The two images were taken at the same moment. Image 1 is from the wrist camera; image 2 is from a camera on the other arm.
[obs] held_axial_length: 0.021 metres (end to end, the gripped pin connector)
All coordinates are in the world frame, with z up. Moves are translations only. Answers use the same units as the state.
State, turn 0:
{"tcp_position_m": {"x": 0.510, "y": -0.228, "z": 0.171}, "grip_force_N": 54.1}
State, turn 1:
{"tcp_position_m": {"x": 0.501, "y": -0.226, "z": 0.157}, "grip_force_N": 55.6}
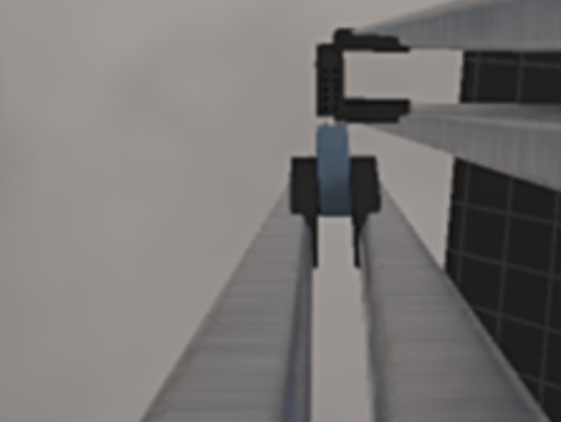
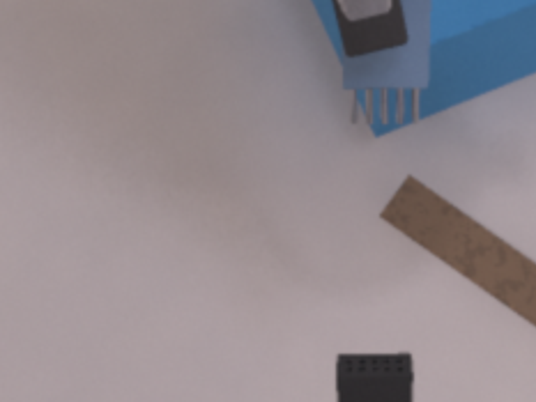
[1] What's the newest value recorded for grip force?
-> 55.6 N
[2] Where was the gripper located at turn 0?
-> {"x": 0.510, "y": -0.228, "z": 0.171}
